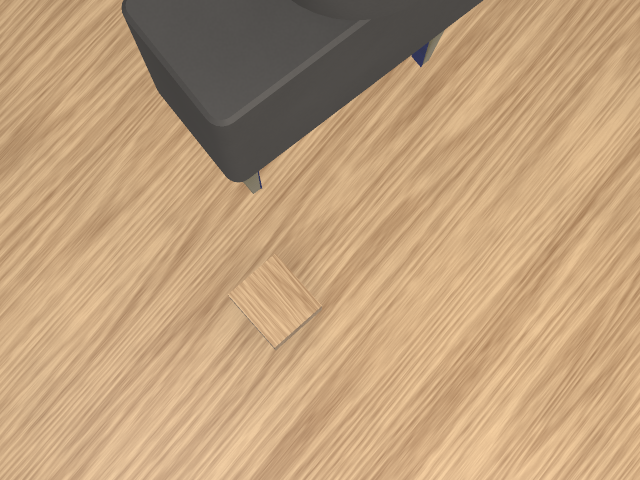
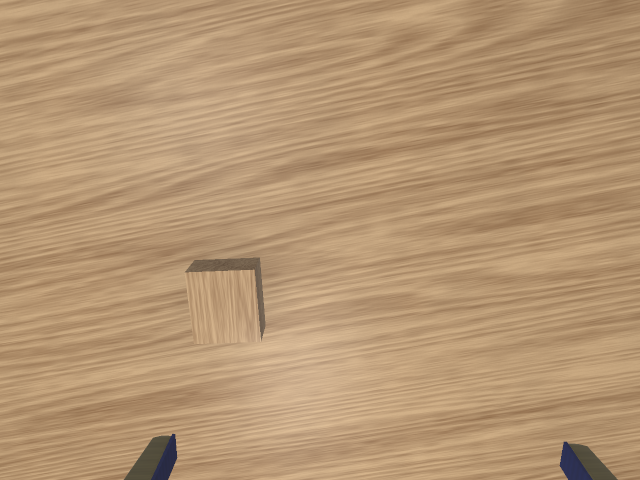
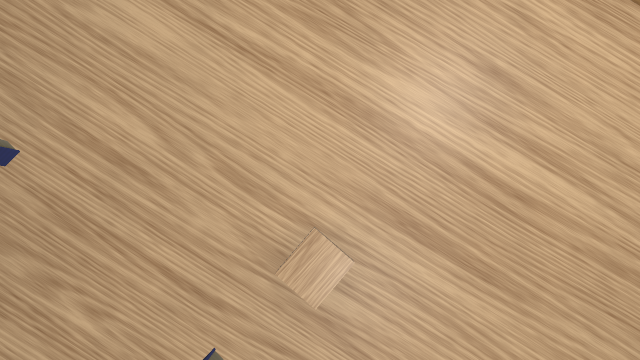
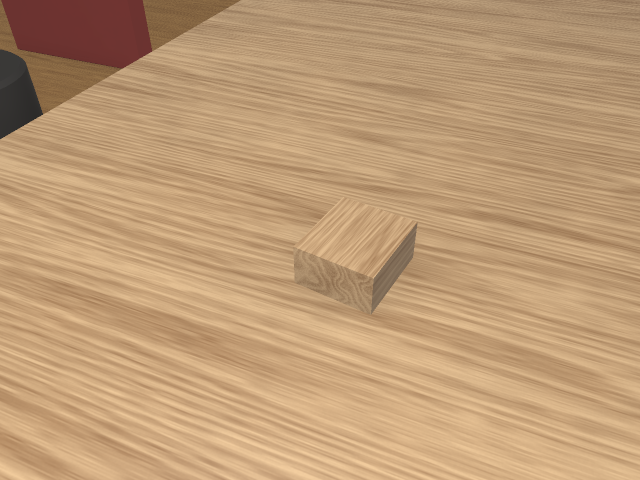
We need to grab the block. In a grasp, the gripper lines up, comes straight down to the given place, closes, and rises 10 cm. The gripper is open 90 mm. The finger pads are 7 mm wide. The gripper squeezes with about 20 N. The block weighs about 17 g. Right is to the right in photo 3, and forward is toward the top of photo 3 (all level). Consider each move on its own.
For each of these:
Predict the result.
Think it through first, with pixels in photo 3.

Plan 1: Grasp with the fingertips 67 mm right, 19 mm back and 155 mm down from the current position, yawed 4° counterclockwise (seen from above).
Open fingertips: (268, 217) and (366, 300)
Their height above the table: 6 mm
Way in: clear.
The fingers overlap it by 14 mm from their tips.
Width at the pads: 35 mm
Once gripped, the pads press on it head-on.
Weight: about 17 g
Center of mass: (315, 266), 5 mm horizontally from the middle of where it's gripped
The pads can hold that.
Answer: It's held firmly, and lifts cleanly.

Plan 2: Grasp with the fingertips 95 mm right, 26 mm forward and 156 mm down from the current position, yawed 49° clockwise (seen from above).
Open fingertips: (353, 257) and (358, 132)
Their height above the table: 5 mm
Way in: a finger hits the block at (351, 260).
Answer: A finger hits the block on the way in.

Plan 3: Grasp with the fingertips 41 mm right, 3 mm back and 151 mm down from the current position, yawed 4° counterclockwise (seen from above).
Open fingertips: (231, 194) and (329, 277)
Their height above the table: 10 mm
Way in: a finger hits the block at (333, 276).
Answer: A finger hits the block on the way in.
